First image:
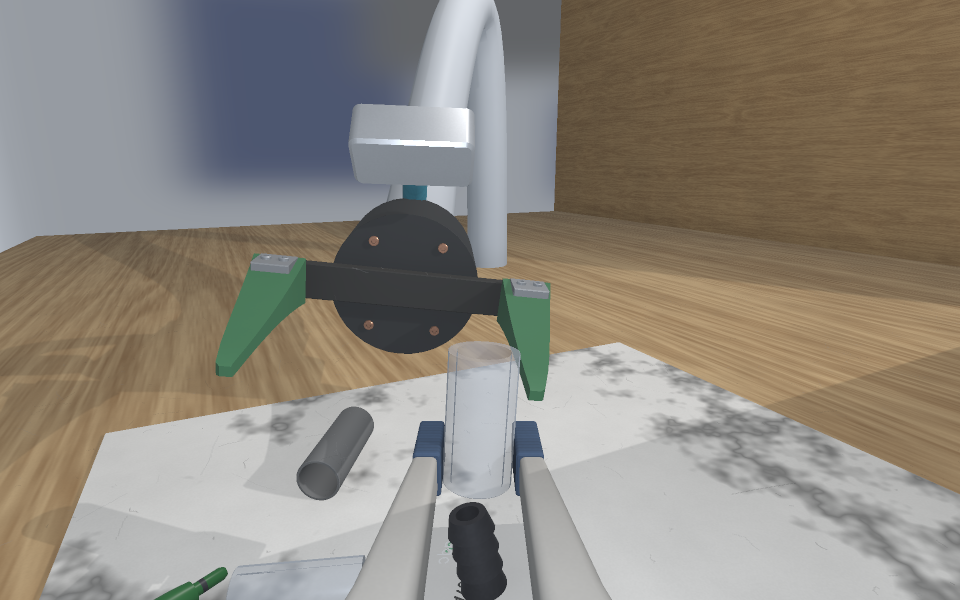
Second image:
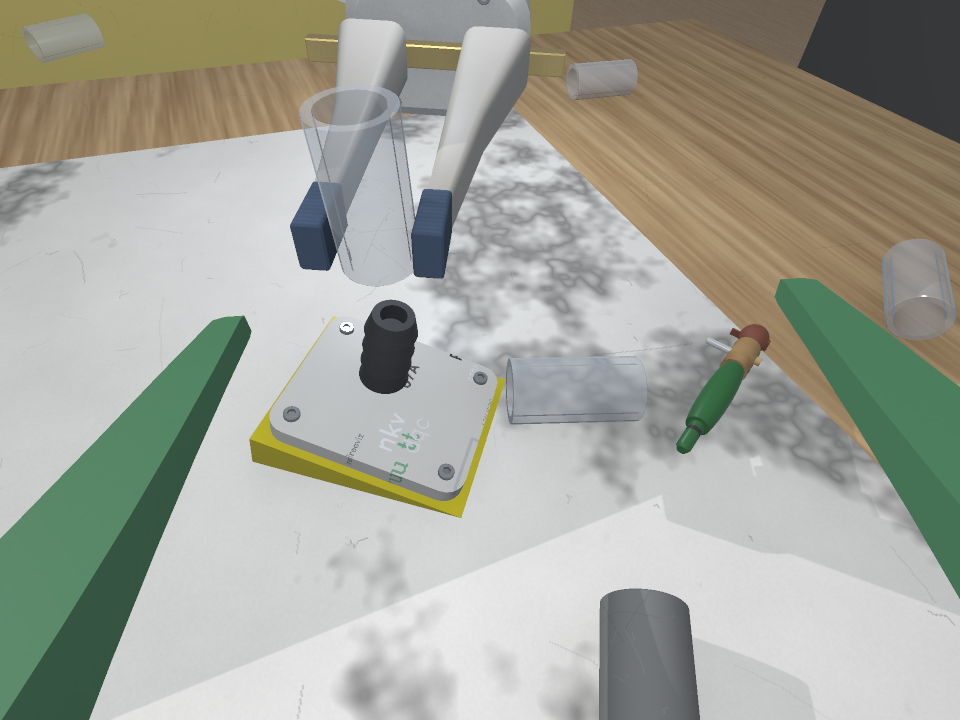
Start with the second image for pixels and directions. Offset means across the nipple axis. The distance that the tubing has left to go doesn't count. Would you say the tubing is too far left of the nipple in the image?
Yes
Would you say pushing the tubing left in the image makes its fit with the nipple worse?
Yes
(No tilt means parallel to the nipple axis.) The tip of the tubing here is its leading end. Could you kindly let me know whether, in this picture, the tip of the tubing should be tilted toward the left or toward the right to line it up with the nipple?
The tip should be tilted toward the left.
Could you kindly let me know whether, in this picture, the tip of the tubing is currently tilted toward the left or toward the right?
The tip is tilted toward the right.
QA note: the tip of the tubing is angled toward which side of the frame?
Right
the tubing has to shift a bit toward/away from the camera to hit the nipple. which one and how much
toward, 5.2 mm
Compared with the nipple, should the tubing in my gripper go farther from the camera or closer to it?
It should go closer to the camera.
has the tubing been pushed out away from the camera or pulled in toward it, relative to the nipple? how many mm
pushed out away from the camera, 5.2 mm
